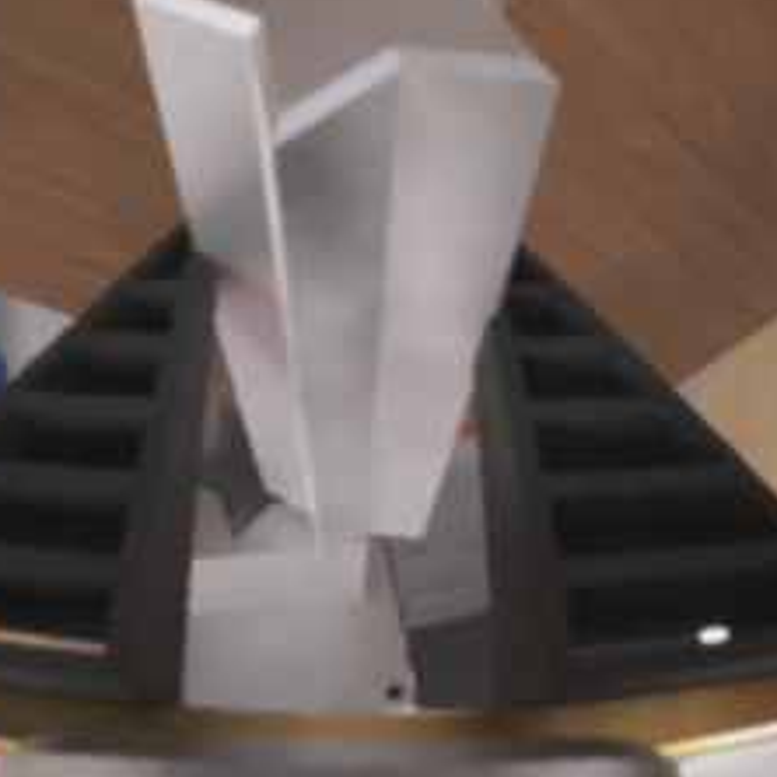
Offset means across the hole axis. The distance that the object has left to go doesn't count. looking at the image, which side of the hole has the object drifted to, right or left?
right
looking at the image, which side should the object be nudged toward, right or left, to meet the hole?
left
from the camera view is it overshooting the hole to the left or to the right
to the right
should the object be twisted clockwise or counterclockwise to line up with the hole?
counterclockwise
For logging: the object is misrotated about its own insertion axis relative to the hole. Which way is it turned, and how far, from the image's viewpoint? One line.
clockwise 8 degrees
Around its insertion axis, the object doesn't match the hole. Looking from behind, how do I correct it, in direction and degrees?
Counter-clockwise by 8°
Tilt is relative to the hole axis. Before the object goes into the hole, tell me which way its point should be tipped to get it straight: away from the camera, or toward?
Toward
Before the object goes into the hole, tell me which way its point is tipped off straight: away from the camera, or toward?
Away
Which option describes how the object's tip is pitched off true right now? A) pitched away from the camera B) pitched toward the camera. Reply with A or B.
A
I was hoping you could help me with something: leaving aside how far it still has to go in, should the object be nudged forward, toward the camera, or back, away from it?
back
